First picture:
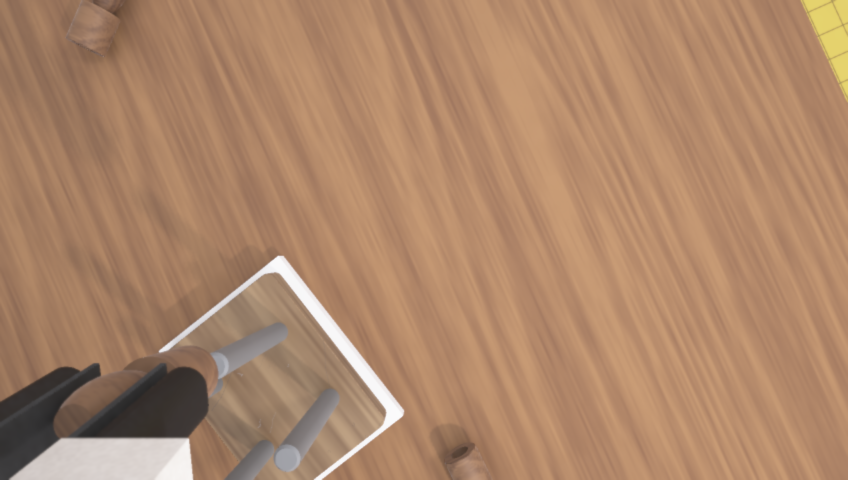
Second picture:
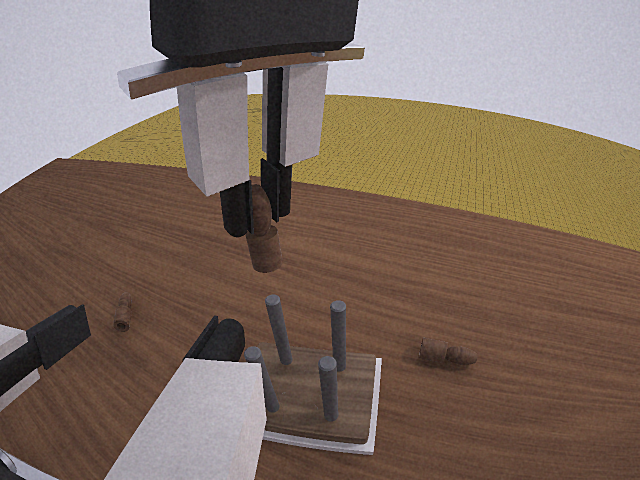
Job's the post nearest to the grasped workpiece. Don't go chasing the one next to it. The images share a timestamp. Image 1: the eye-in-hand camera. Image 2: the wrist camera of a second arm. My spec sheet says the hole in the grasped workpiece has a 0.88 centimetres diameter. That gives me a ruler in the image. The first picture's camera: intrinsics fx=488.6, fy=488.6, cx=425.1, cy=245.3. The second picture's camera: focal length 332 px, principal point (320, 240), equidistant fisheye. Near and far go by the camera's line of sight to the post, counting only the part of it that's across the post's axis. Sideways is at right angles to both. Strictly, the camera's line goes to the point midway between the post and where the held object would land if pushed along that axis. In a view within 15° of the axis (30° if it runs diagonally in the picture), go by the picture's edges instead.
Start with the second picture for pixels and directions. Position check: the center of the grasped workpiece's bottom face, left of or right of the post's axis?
Right
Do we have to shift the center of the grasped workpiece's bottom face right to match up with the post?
No
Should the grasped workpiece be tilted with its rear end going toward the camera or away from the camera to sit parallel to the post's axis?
Toward
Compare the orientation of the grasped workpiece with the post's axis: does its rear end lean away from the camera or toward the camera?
Away
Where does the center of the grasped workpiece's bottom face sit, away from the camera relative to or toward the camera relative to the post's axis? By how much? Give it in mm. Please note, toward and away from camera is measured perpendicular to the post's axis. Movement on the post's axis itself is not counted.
Away, 4.2 mm
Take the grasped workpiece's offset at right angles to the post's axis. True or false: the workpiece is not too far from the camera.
False
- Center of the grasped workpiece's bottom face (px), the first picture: (189, 375)
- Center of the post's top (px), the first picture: (214, 366)
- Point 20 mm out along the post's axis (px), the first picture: (180, 384)
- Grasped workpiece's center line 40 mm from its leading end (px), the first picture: (85, 418)
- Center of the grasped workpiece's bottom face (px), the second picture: (267, 263)
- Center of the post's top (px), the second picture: (272, 298)
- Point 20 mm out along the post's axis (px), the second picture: (266, 271)
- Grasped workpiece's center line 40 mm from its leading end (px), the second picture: (254, 193)
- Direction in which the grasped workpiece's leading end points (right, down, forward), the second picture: [0.08, 0.84, 0.53]
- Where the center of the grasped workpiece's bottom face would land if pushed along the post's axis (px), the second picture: (273, 293)
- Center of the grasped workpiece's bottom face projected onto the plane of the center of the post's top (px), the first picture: (224, 356)
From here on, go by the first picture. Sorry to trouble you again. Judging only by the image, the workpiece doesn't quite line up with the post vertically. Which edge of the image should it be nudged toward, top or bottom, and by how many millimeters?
Bottom, 1.1 mm
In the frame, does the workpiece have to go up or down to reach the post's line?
It has to go down in the frame.
